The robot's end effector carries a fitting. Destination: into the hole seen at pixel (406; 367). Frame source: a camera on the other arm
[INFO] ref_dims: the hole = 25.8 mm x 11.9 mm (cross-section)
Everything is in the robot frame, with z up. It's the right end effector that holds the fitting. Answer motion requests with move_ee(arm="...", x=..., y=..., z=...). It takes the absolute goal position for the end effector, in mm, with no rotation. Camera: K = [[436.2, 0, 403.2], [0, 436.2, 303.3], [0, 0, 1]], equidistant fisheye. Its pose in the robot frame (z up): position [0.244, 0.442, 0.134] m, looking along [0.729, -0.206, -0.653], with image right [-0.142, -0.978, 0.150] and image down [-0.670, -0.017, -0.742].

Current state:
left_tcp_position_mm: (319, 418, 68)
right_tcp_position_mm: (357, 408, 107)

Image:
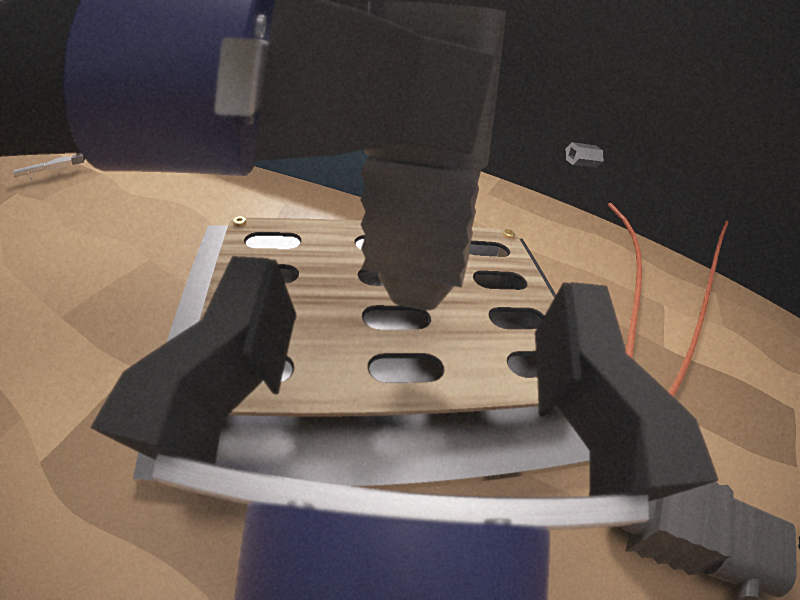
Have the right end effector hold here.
move_ee(arm="right", x=357, y=408, z=107)
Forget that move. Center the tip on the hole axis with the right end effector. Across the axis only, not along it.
move_ee(arm="right", x=343, y=410, z=107)
